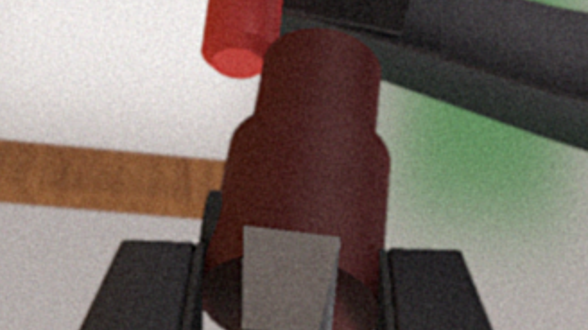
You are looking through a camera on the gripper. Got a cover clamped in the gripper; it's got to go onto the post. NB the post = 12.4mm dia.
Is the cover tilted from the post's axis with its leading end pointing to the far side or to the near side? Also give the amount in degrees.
Far side, 6.6°

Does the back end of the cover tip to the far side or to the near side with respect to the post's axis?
Near side

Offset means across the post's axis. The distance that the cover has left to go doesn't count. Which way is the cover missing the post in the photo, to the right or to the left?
It's missing it to the right.

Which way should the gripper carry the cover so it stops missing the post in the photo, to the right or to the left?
It should carry it to the left.

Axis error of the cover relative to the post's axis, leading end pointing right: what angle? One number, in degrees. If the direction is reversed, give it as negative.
4.1

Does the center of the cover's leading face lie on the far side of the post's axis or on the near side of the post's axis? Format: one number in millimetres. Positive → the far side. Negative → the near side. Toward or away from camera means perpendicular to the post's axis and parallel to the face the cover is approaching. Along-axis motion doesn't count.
-4.7

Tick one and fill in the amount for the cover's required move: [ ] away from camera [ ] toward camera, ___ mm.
Away from camera, 4.7 mm
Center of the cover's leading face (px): (322, 68)
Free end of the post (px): (237, 64)
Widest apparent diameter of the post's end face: 53 px
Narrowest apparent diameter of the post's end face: 31 px
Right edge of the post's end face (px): (263, 66)
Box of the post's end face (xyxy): [211, 48, 263, 79]
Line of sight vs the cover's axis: 47.9°
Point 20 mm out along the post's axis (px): (225, 175)
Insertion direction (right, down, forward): [0.06, -0.75, 0.66]
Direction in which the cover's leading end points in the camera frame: [0.12, -0.66, 0.74]
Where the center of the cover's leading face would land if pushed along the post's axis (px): (322, 53)
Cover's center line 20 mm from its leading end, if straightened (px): (316, 183)
